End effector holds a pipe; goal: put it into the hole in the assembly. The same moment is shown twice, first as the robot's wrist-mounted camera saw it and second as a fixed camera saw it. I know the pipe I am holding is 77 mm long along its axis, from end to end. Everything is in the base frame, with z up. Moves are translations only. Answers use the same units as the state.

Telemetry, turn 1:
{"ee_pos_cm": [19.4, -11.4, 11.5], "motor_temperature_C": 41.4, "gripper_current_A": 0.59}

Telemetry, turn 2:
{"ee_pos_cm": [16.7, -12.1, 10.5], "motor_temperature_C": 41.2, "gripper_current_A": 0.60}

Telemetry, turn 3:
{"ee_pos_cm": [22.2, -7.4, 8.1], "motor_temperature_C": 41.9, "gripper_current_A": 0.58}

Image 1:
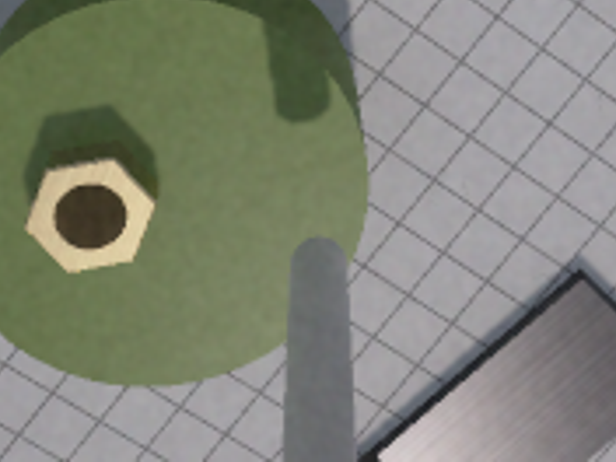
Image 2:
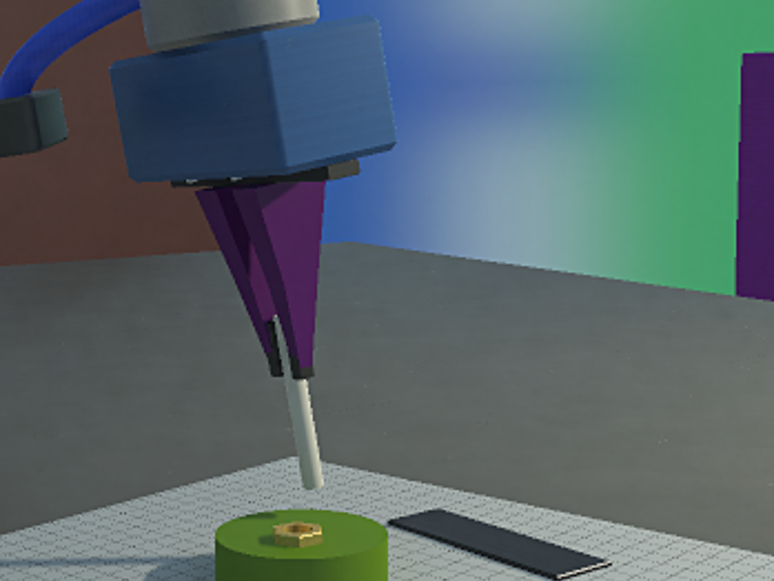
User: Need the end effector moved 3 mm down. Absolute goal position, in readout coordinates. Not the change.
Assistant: [22.2, -7.4, 7.8]
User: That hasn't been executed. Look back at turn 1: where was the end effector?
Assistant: [19.4, -11.4, 11.5]
